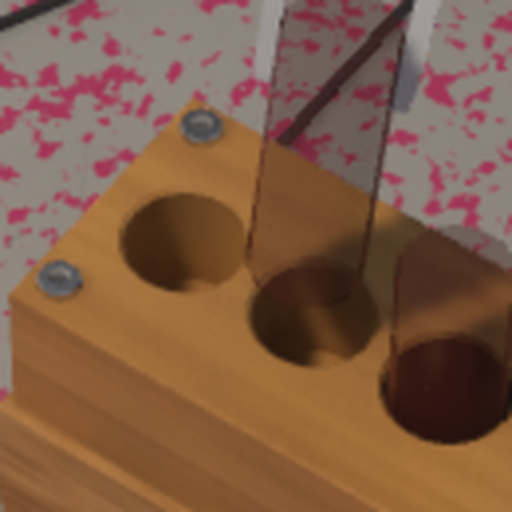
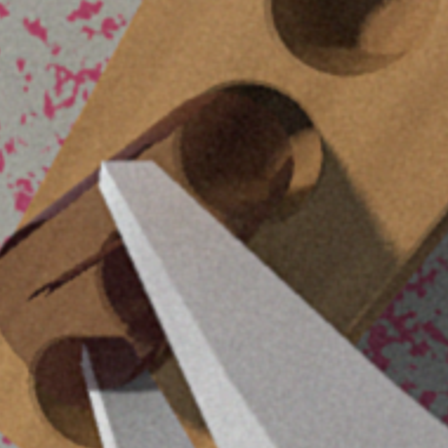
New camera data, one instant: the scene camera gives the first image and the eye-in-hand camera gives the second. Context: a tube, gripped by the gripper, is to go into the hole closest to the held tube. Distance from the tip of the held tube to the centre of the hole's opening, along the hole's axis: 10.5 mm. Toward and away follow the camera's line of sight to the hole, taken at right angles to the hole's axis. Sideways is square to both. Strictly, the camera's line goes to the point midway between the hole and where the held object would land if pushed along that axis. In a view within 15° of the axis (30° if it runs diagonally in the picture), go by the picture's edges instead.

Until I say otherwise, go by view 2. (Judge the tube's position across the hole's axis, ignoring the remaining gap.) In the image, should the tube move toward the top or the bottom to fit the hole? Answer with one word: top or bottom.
bottom
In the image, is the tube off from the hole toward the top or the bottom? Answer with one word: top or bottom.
top
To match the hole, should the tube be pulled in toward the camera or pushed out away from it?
Pushed out
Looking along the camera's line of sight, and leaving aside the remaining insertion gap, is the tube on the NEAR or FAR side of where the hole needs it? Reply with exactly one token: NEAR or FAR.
NEAR
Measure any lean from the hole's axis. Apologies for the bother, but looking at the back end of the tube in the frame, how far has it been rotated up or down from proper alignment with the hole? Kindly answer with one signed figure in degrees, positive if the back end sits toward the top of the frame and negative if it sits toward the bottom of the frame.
-5°
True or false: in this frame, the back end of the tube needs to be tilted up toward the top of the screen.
True
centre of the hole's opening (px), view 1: (314, 312)
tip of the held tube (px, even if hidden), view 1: (304, 265)
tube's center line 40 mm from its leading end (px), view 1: (334, 80)
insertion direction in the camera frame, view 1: [-0.01, 0.69, 0.73]
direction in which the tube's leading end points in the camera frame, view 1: [-0.09, 0.72, 0.69]
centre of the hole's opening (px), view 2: (246, 154)
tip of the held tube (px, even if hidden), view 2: (223, 157)
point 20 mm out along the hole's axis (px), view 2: (192, 187)
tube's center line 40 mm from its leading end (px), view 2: (109, 270)
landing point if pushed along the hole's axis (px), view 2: (250, 141)
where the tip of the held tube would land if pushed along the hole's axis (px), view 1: (302, 308)
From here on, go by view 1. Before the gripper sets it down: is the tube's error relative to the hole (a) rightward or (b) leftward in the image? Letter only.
b
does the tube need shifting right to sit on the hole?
yes
